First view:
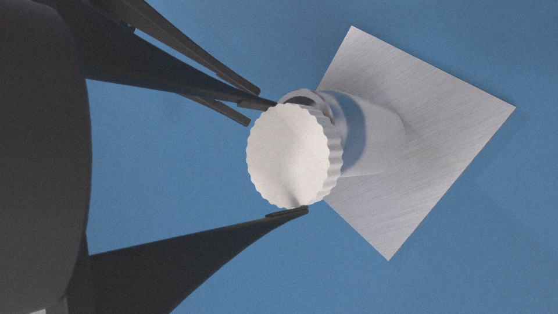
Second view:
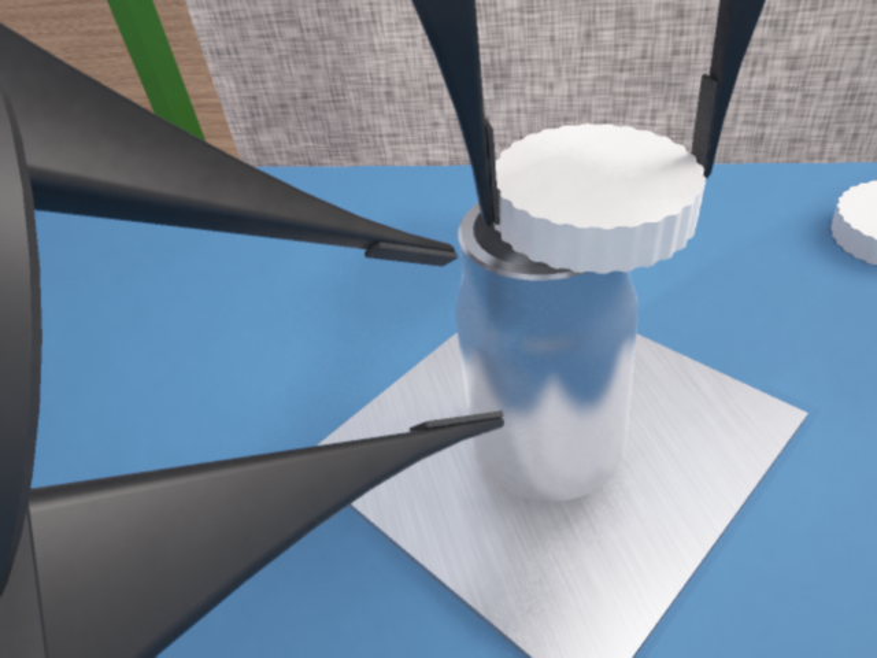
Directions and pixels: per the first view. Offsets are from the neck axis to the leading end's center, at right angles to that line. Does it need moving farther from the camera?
Yes.
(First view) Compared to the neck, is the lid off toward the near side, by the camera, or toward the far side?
Toward the near side, 3 mm.
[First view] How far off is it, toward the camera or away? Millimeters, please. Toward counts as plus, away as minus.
+3 mm
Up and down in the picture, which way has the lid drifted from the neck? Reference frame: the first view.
Down
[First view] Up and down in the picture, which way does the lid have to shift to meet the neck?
Up
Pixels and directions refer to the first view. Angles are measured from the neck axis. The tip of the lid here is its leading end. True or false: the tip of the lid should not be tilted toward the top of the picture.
True
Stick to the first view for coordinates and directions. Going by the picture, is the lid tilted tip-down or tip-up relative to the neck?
tip-up
